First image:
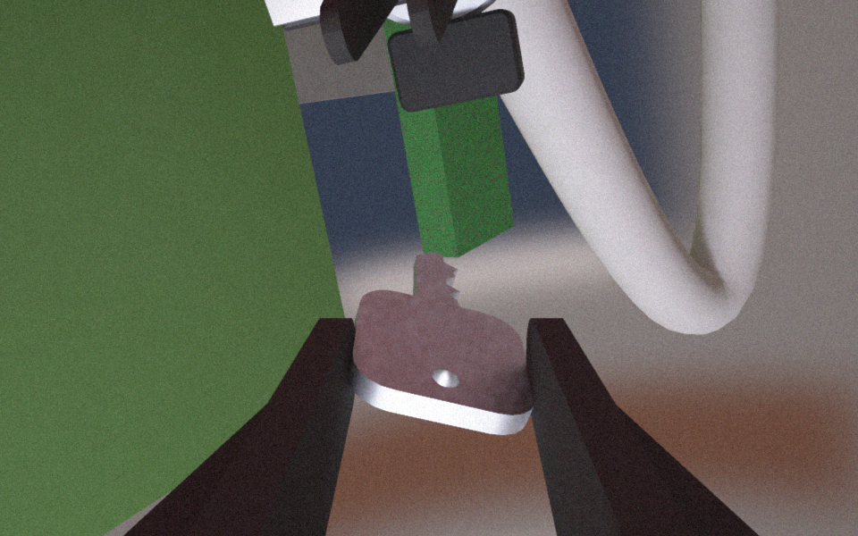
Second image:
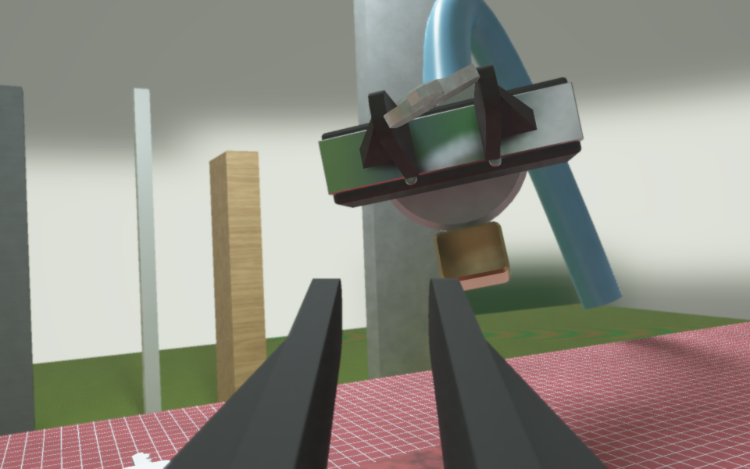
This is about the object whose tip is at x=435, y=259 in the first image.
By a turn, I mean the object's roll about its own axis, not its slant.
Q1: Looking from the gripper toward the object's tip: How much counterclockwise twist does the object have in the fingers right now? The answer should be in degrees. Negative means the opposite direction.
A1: -17
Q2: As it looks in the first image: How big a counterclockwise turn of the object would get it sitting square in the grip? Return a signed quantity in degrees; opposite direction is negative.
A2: 17
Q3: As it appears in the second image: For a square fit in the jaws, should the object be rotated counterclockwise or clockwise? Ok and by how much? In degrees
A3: clockwise, 17°
